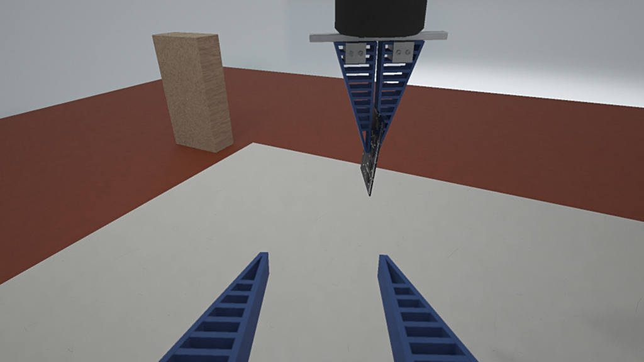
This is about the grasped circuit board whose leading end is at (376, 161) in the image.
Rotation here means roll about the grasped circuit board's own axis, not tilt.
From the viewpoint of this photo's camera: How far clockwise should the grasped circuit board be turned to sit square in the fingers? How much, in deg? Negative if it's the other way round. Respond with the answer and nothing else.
-5.3
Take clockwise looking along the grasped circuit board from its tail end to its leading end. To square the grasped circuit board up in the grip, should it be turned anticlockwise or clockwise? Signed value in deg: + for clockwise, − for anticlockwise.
5.3
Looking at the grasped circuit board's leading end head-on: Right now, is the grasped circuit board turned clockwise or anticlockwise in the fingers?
Clockwise
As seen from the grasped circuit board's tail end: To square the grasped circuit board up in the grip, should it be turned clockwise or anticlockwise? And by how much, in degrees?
5.3° clockwise
